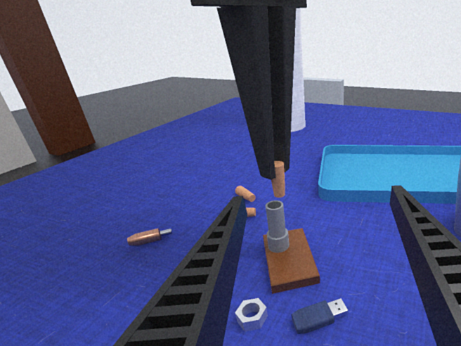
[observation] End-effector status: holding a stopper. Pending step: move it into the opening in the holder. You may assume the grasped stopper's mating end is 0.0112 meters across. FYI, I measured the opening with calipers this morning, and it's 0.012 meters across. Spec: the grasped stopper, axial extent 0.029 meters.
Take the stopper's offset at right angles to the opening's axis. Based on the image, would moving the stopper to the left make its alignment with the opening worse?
No

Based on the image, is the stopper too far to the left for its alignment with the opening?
No
